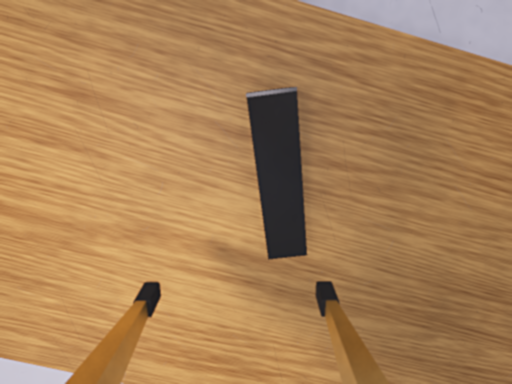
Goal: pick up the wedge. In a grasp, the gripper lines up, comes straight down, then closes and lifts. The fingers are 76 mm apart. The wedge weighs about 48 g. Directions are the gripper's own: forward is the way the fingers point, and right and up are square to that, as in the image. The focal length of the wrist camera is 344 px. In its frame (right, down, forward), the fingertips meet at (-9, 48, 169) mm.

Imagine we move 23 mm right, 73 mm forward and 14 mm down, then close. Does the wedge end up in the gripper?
No.
